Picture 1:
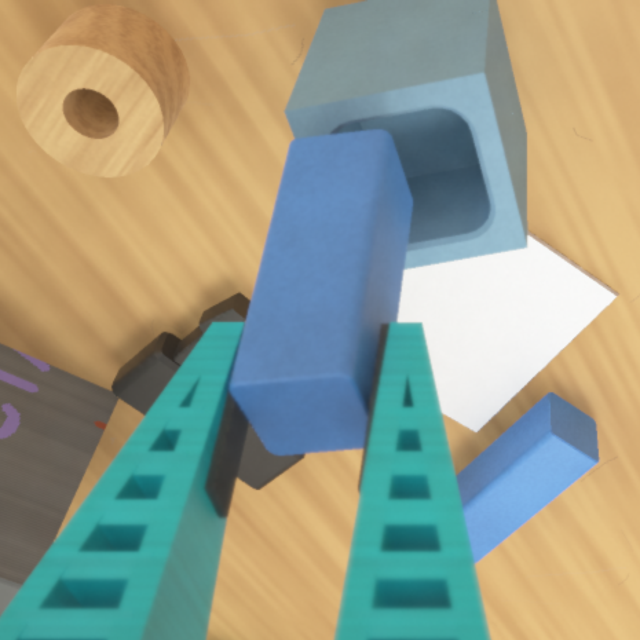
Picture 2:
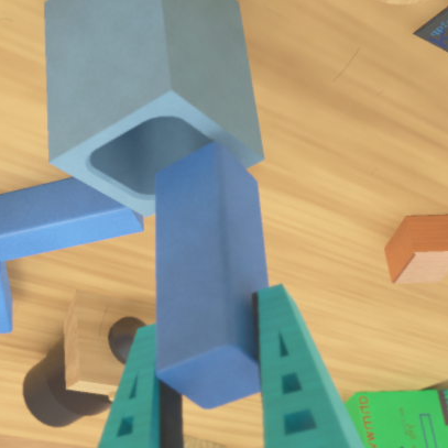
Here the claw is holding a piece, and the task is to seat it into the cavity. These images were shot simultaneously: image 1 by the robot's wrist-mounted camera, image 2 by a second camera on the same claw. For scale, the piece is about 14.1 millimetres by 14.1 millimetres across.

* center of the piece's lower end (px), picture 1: (353, 173)
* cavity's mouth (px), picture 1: (411, 183)
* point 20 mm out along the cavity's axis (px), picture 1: (399, 258)
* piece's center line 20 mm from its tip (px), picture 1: (333, 278)
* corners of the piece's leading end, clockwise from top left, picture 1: (286, 138), (389, 126), (415, 206), (319, 216)
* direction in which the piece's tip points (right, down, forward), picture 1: [0.00, -0.79, 0.61]
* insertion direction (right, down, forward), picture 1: [-0.03, -0.64, 0.77]
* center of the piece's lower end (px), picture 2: (206, 179)
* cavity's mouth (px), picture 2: (157, 161)
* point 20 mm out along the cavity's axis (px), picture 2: (167, 258)
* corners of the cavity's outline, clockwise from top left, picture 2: (78, 162), (167, 111), (235, 160), (149, 203)
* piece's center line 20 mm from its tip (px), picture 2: (211, 265)
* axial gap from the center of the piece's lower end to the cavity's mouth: 4.6 mm
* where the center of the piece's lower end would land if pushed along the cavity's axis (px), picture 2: (203, 158)
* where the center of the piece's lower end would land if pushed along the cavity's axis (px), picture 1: (357, 157)

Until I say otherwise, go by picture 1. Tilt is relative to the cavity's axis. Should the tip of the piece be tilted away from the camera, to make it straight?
Yes

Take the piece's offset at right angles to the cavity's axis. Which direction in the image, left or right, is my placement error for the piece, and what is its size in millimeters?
Left, 8.2 mm

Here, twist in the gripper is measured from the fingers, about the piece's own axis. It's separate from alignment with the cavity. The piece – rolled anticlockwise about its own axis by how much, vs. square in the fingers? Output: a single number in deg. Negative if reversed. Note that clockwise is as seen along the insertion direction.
8

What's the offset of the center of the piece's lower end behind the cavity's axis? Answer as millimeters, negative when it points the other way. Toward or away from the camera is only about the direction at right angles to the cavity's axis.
-1.8

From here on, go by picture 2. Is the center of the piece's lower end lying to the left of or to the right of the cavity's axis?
right

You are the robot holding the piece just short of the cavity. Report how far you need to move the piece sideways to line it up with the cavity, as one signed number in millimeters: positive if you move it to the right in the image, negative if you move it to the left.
-8.4 mm
